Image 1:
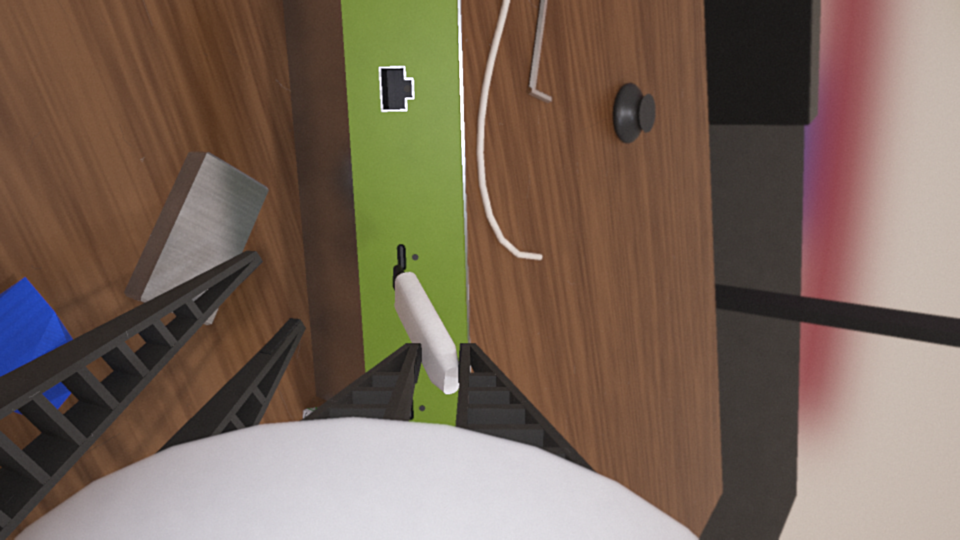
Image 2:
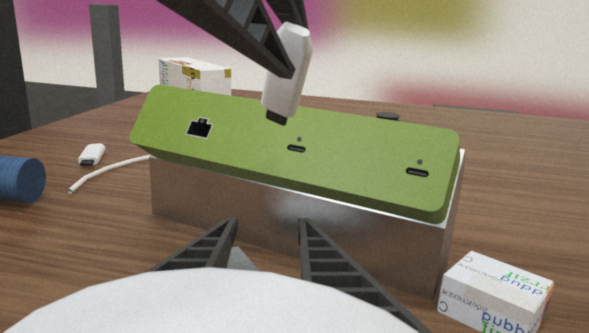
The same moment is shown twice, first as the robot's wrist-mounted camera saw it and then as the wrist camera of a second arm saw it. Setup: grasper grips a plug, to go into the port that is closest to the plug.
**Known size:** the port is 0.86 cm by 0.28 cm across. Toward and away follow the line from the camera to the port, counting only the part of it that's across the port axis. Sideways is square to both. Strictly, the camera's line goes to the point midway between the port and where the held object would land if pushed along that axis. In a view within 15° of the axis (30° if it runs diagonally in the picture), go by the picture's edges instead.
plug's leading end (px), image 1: [396, 276]
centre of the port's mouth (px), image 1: [401, 257]
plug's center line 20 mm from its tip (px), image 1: [420, 321]
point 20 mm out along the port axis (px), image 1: [394, 273]
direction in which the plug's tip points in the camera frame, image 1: [-0.39, -0.56, 0.73]
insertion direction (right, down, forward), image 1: [0.00, -0.23, 0.97]
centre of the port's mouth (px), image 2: [296, 148]
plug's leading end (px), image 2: [275, 120]
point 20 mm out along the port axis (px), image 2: [278, 127]
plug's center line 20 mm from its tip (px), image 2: [284, 81]
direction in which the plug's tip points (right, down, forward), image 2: [-0.18, 0.57, 0.80]
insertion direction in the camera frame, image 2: [0.34, 0.36, 0.87]
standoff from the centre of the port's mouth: 23.7 mm
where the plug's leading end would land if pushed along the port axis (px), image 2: [297, 145]
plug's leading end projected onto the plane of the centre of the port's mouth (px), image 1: [405, 257]
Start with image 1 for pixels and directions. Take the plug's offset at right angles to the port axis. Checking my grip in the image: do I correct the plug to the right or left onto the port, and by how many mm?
Left, 1.2 mm
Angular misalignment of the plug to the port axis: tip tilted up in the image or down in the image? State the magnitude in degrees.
22.0° up
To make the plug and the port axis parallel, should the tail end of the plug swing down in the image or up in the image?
up
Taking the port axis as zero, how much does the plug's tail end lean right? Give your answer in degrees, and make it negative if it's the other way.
22.7
